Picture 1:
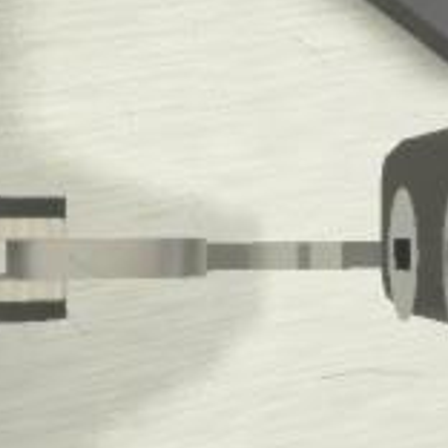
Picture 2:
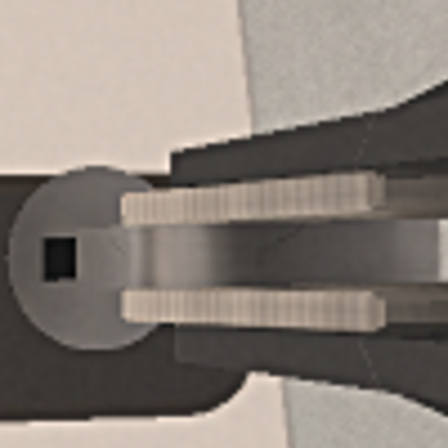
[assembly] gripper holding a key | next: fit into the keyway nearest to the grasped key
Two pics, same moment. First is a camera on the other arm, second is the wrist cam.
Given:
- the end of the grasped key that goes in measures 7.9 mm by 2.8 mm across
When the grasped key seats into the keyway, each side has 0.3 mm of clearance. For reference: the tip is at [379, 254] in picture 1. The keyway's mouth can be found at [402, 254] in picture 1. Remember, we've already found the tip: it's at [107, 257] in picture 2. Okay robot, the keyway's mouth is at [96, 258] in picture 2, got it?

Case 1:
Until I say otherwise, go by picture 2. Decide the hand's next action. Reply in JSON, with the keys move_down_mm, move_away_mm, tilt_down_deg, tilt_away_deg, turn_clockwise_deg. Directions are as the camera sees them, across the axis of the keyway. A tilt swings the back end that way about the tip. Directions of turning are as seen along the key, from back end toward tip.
{"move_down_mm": 0.0, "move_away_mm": 0.0, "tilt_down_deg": 0, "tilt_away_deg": 0, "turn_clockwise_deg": 0}
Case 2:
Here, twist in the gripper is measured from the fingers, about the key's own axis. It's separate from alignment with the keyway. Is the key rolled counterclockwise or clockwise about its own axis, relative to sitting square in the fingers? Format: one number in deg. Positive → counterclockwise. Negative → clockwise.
0
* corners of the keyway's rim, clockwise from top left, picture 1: [394, 238], [411, 239], [411, 271], [394, 269]
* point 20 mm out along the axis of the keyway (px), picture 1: [210, 256]
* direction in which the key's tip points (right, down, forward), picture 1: [0.99, -0.01, 0.13]
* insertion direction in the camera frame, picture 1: [0.99, -0.01, 0.13]
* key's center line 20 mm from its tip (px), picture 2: [205, 255]
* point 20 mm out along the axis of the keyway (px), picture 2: [192, 255]
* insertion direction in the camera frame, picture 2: [-0.16, -0.01, 0.99]
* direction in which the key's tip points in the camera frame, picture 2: [-0.16, -0.01, 0.99]
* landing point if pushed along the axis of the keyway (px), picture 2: [96, 258]
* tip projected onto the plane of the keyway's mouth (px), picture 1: [402, 254]
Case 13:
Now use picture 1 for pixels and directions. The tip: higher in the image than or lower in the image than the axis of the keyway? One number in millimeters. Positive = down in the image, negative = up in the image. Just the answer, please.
0
